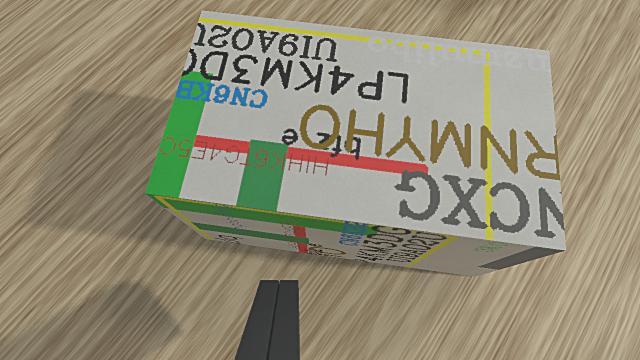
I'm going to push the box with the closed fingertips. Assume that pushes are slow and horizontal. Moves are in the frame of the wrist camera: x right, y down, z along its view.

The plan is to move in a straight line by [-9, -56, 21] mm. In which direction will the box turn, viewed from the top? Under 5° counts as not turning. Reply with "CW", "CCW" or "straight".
CW
